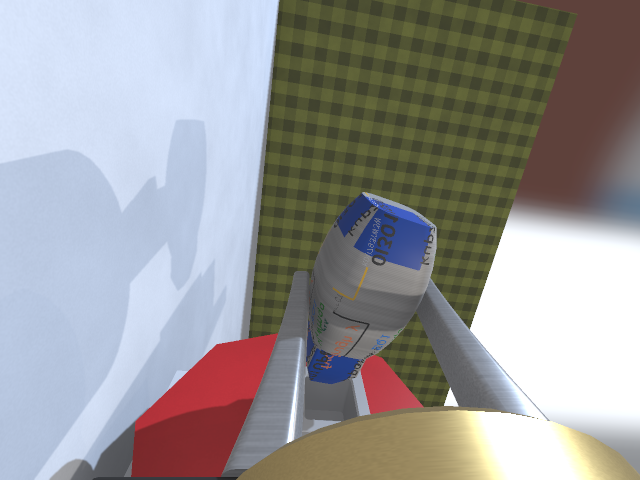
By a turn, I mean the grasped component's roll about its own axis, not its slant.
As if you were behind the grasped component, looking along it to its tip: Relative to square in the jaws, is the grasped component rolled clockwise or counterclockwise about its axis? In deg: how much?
7.3° counterclockwise

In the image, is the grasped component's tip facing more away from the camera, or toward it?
away

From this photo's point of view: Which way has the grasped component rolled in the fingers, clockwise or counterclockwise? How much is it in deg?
7.3° counterclockwise

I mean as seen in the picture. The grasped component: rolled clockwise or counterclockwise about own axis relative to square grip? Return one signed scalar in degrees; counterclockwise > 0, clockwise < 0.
+7.3
